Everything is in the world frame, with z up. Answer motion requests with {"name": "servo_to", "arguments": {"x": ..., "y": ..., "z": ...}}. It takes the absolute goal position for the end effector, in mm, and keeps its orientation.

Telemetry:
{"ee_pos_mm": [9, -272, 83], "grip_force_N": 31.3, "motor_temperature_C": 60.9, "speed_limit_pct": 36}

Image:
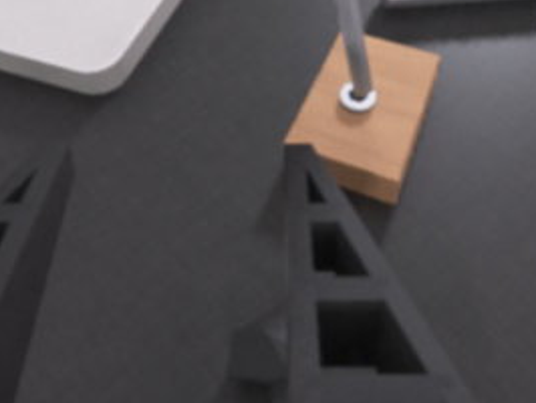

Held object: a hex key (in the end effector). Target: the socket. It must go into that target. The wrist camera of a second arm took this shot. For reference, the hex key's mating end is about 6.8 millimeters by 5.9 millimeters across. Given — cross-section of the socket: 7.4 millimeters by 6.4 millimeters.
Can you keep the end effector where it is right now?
{"name": "servo_to", "arguments": {"x": 9, "y": -272, "z": 83}}
